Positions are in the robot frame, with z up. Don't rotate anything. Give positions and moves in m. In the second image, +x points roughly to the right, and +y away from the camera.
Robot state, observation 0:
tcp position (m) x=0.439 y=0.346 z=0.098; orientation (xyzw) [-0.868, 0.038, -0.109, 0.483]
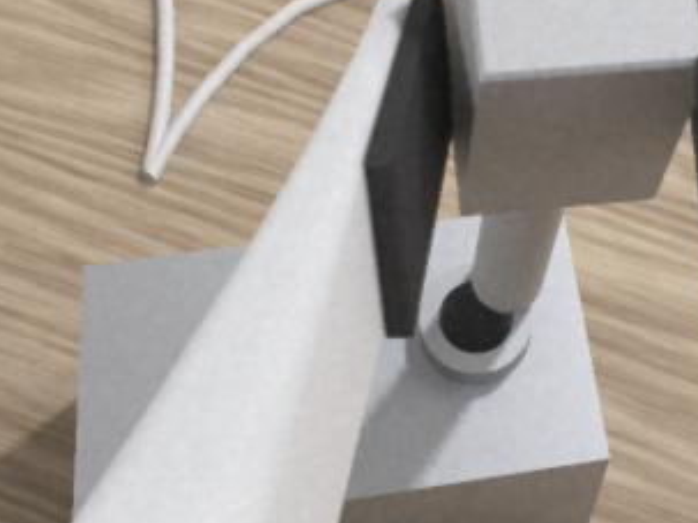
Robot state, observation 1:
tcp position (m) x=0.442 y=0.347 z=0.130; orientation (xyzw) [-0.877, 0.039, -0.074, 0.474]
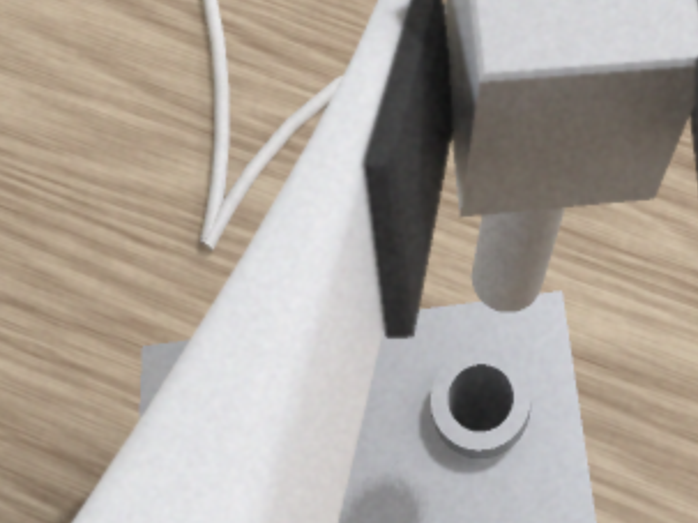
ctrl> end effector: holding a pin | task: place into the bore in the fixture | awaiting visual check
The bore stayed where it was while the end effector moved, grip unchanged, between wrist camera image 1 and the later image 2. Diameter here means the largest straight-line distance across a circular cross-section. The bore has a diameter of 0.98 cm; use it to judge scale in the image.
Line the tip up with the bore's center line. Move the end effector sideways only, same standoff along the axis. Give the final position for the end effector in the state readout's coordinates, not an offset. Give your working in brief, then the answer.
Now at x=0.442 y=0.347 z=0.130
Move by x=-0.005 y=-0.004 z=0.000
x: 0.442 - 0.005 = 0.437
y: 0.347 - 0.004 = 0.343
z: 0.130 + 0.000 = 0.130
Answer: x=0.437 y=0.343 z=0.130
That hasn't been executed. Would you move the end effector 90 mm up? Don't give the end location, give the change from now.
x=0.000 y=0.000 z=0.090
